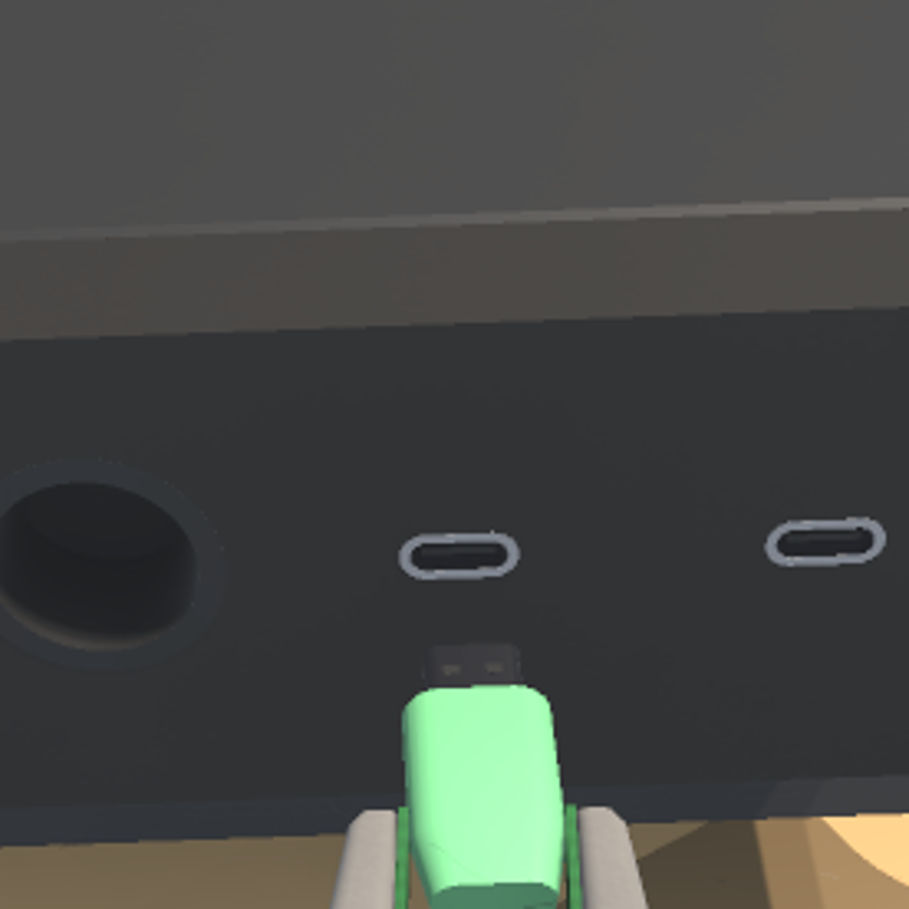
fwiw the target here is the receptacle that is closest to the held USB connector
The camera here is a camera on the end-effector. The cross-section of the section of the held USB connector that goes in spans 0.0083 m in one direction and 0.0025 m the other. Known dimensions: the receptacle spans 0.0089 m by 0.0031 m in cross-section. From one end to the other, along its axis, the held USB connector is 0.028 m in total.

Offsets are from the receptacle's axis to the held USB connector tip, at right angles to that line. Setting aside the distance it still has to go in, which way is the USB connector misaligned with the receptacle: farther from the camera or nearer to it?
Farther
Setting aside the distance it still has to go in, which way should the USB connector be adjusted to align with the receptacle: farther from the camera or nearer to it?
Nearer
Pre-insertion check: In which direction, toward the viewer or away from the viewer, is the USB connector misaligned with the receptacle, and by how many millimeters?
Away from the viewer, 1.6 mm
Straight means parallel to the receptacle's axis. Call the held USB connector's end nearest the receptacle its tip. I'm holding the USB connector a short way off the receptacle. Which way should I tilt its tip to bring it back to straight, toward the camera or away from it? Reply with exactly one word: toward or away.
away
